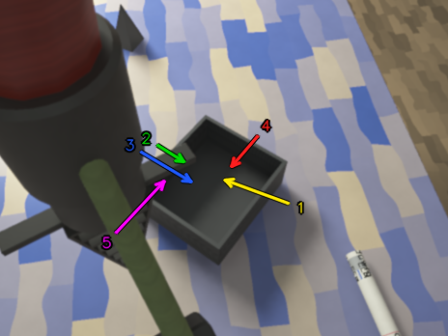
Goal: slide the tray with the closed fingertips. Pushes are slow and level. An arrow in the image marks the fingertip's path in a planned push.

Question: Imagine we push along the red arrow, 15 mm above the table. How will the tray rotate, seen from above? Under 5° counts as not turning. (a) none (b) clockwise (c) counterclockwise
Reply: a
